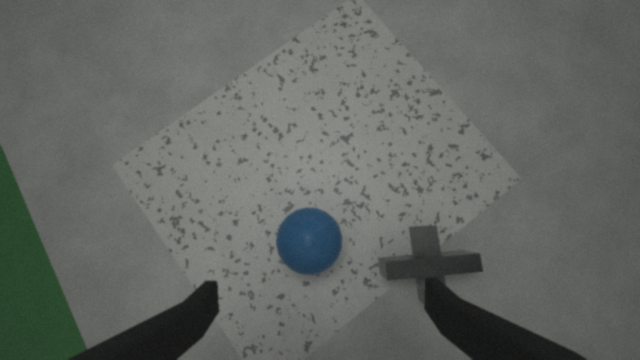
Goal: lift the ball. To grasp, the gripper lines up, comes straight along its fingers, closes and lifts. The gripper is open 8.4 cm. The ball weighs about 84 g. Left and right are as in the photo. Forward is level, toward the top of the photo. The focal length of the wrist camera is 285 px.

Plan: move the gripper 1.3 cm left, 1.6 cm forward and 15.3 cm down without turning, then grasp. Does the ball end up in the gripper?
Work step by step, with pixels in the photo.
Open fingertips: (262, 237) and (351, 236)
Their height above the table: 4.2 cm
Way in: clear.
The fingers overlap it by 2.4 cm from their tips.
Width at the pads: 6.1 cm
Once gripped, the pads press on it about 10° from head-on.
Weight: about 84 g
Center of mass: (309, 240)
The pads can hold that.
Answer: Yes

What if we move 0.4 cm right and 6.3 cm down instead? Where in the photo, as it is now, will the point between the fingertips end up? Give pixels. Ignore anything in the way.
(327, 270)

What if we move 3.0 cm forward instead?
(321, 222)

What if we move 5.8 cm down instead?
(321, 271)

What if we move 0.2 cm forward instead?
(321, 289)

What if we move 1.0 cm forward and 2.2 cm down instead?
(321, 263)

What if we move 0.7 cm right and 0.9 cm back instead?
(338, 318)

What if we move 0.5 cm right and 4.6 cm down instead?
(330, 275)

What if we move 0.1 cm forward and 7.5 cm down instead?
(321, 265)
